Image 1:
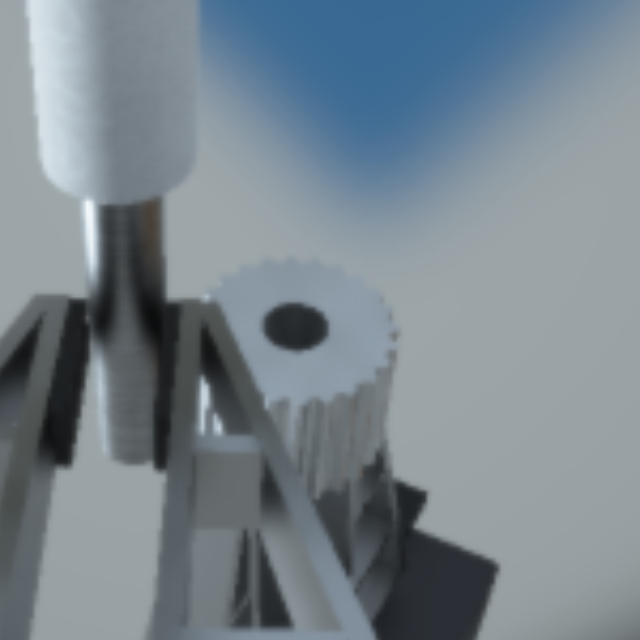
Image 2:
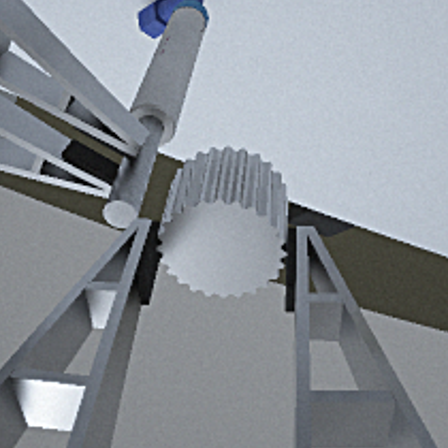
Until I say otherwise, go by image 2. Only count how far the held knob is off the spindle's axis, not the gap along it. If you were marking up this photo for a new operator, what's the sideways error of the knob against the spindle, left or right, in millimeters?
Right, 23 mm

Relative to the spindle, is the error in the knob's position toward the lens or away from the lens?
Toward the lens

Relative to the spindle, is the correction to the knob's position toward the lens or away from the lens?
Away from the lens

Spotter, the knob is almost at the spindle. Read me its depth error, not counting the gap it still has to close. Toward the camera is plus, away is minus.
+13 mm
